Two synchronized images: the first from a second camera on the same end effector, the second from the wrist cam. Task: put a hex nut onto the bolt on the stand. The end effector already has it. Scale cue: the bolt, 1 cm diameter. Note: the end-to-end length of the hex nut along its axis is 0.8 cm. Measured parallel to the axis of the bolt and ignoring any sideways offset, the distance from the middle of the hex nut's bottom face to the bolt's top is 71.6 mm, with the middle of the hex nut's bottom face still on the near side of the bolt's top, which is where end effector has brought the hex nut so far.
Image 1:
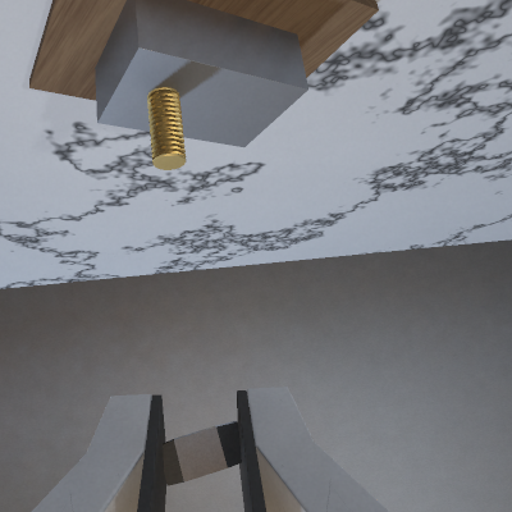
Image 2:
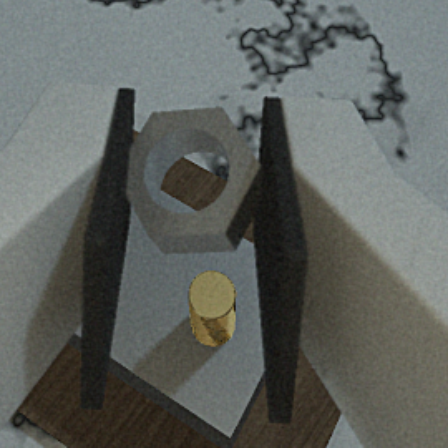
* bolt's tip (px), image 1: (169, 163)
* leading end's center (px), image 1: (197, 432)
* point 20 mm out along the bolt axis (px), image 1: (175, 228)
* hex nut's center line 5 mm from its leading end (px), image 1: (203, 456)
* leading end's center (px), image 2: (199, 191)
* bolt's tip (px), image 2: (212, 294)
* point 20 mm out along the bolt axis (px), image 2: (211, 262)
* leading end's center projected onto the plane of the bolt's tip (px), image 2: (205, 332)
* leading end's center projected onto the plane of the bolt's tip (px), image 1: (171, 150)
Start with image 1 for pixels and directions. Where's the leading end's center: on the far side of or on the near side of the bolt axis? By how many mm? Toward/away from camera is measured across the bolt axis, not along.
7.5 mm to the near side
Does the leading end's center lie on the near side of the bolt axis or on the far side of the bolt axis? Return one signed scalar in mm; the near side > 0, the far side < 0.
+7.5
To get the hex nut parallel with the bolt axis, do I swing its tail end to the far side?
yes
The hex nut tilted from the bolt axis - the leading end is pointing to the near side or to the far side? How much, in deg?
4.9° to the far side
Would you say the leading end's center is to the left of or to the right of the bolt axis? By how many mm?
0.7 mm right
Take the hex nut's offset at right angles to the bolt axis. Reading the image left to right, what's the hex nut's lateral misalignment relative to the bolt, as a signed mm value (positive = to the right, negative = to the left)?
+0.7 mm
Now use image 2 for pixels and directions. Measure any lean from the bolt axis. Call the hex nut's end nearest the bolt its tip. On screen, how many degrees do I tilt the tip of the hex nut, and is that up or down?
3.8°, down
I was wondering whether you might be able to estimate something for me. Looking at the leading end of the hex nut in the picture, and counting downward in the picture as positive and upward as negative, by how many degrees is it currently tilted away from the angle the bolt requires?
-3.8°
